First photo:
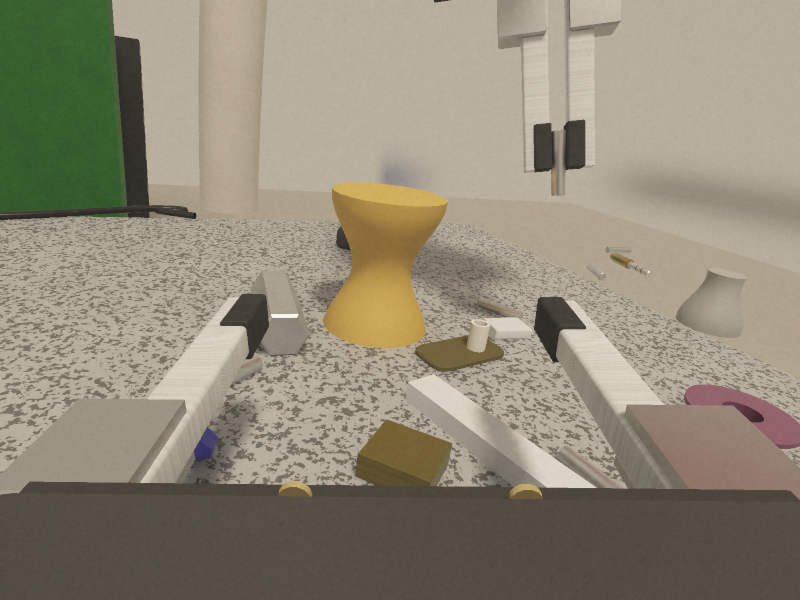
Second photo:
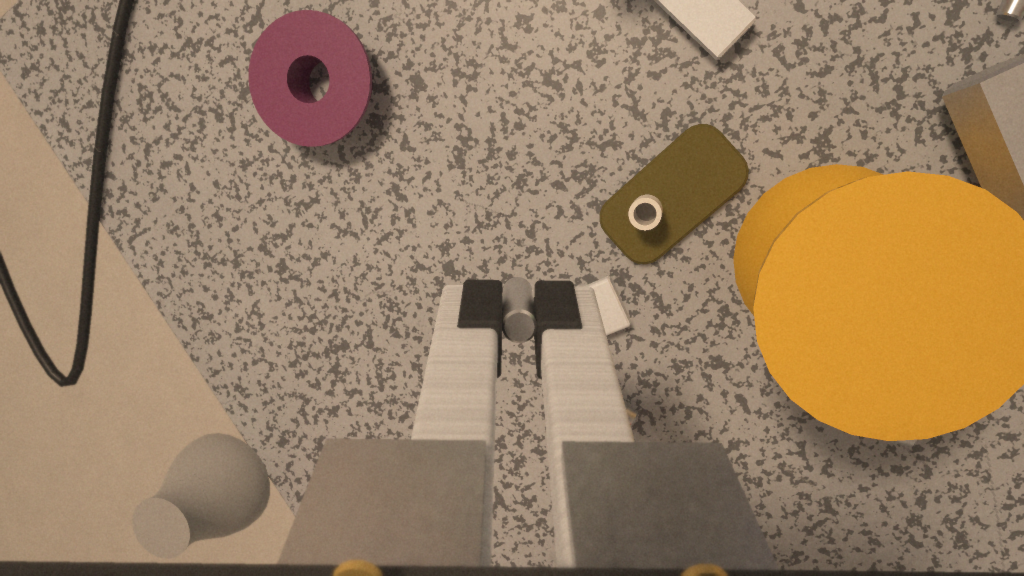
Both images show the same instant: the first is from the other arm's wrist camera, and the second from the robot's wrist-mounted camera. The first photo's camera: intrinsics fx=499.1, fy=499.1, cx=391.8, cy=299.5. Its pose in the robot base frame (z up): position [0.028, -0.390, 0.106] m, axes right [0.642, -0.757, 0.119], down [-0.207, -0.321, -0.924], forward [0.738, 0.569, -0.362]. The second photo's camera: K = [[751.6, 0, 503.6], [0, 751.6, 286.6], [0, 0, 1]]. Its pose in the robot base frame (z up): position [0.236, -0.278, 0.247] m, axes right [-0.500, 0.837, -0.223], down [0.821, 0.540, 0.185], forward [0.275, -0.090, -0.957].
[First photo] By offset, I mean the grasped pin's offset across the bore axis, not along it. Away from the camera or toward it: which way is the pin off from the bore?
away
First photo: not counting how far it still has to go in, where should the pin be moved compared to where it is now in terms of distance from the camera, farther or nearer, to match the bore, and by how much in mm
nearer, 16 mm
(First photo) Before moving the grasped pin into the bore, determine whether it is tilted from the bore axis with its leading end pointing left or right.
Right
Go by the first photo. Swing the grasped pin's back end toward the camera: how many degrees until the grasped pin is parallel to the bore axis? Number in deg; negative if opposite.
0
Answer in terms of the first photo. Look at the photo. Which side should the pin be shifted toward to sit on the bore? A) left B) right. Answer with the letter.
A
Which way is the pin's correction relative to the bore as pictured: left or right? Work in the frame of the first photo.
Left
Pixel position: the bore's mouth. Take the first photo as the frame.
(480, 323)
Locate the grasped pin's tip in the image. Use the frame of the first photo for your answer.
(558, 195)
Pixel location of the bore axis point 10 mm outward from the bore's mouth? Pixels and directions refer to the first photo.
(484, 306)
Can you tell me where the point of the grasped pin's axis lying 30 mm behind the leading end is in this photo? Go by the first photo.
(558, 134)
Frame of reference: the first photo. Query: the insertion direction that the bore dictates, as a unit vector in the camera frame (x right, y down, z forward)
[-0.12, 0.92, 0.36]
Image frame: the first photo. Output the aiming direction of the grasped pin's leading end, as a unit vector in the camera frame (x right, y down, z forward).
[0.09, 0.95, 0.30]
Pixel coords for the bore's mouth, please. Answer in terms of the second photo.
(644, 214)
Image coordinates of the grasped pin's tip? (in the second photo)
(517, 290)
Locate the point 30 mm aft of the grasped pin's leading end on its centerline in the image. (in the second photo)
(519, 324)
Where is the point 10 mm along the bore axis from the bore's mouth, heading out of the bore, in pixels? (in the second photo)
(643, 217)
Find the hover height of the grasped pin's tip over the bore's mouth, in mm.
73 mm
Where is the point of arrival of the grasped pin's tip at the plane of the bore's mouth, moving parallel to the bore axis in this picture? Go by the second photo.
(562, 249)
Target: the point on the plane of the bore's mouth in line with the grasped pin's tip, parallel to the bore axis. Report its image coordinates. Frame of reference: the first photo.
(527, 323)
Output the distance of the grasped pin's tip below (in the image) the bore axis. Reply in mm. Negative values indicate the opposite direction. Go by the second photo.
+12
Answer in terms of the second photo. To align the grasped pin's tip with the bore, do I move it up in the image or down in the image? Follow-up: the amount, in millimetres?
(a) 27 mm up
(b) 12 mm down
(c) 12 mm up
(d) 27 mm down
c
